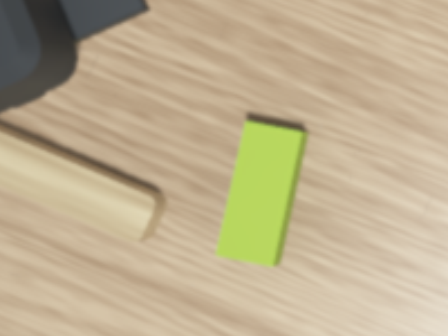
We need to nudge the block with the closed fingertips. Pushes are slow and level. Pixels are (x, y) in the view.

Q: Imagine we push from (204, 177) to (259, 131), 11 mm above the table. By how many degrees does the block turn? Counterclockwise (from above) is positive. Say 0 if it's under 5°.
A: -20
